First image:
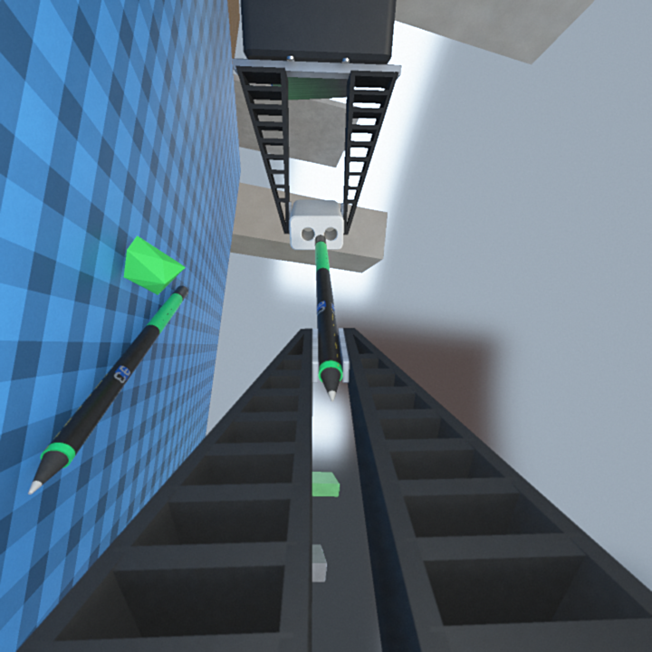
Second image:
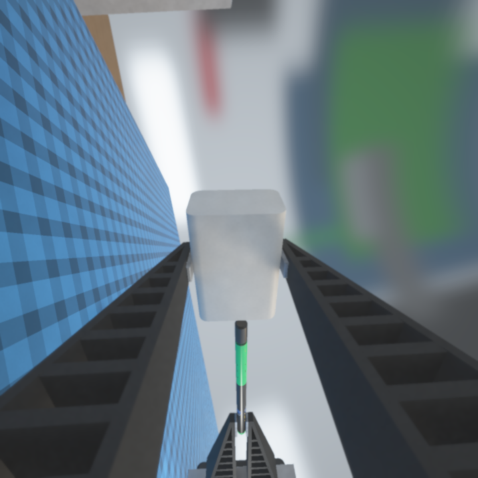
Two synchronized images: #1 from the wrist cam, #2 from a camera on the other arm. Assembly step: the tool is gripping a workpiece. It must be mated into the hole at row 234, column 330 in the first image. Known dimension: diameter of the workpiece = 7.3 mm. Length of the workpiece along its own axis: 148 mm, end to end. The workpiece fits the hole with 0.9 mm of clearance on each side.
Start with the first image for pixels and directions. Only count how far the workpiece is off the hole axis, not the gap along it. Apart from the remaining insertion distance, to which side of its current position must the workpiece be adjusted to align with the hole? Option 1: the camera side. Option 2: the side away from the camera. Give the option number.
2

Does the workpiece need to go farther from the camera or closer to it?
Farther from the camera, by 1.6 mm.

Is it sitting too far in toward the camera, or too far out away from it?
Too far in toward the camera

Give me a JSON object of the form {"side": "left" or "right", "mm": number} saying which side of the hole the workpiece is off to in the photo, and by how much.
{"side": "left", "mm": 7.3}
